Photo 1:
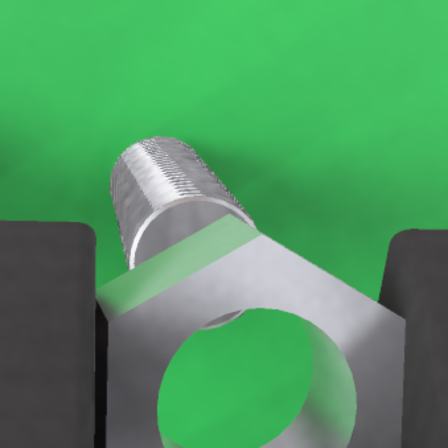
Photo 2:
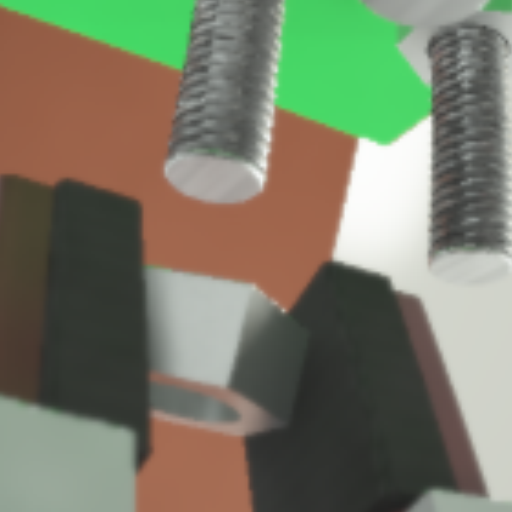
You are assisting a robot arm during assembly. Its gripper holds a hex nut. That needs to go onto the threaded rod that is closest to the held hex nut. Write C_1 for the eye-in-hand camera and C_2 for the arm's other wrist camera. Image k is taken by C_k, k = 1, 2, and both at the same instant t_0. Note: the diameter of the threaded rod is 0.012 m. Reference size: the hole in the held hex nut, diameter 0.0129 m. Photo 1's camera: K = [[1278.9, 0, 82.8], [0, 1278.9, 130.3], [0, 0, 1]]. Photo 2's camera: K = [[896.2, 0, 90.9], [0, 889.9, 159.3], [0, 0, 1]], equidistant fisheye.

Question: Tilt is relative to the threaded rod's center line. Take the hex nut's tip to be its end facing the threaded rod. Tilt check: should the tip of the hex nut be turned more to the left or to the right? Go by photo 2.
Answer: left

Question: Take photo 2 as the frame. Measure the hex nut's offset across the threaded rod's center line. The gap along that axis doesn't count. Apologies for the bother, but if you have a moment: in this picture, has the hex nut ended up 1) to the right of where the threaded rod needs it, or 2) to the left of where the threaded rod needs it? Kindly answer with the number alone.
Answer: 1

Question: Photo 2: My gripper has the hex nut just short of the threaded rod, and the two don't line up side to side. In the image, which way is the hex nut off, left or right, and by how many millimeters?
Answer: Right, 1.2 mm

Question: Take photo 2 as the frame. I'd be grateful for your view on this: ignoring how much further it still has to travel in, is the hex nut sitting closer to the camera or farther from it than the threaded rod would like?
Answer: closer

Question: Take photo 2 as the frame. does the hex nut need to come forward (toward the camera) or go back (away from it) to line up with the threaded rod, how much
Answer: back, 3.7 mm

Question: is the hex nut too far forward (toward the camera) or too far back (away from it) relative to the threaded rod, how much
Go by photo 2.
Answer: too far forward, 3.7 mm
